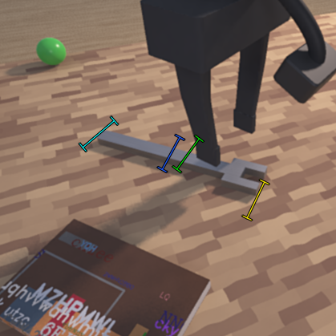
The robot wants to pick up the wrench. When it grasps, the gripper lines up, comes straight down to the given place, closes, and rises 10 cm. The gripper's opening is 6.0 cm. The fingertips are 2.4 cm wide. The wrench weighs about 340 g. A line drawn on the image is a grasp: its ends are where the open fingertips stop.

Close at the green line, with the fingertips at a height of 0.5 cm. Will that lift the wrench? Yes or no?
Yes
